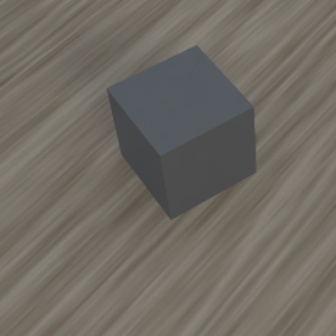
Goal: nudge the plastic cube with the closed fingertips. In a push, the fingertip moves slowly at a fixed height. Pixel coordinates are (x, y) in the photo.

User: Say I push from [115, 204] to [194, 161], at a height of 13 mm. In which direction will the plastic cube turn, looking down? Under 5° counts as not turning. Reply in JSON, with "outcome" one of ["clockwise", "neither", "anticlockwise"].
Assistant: {"outcome": "anticlockwise"}
